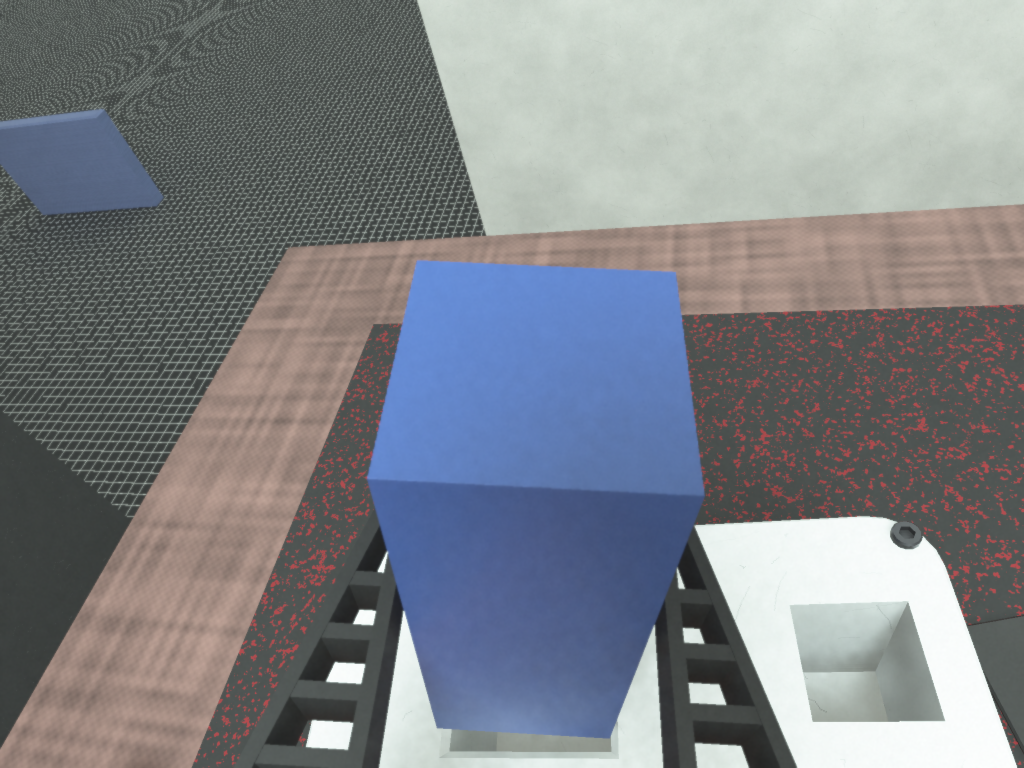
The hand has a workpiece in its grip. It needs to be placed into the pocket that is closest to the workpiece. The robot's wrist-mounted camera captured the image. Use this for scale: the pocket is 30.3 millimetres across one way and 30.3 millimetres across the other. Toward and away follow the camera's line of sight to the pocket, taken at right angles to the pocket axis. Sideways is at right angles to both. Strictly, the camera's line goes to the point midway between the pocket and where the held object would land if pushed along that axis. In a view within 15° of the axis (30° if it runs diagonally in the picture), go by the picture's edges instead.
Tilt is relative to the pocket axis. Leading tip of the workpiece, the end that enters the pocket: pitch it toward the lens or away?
Toward the lens
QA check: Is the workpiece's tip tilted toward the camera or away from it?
The tip is tilted 6.5° away from the camera.
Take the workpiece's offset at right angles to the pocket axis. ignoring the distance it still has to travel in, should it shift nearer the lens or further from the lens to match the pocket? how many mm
further from the lens, 1.8 mm
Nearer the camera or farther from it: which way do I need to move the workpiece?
Farther from it.
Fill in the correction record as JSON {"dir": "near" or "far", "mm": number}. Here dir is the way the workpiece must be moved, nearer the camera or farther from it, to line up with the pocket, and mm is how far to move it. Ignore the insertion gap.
{"dir": "far", "mm": 1.8}
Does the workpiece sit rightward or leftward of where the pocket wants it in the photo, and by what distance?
Rightward, 1.0 mm
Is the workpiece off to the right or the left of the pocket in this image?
The right
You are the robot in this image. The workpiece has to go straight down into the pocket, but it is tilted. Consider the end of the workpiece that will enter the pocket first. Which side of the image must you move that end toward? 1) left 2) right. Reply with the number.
2
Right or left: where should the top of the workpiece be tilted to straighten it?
left
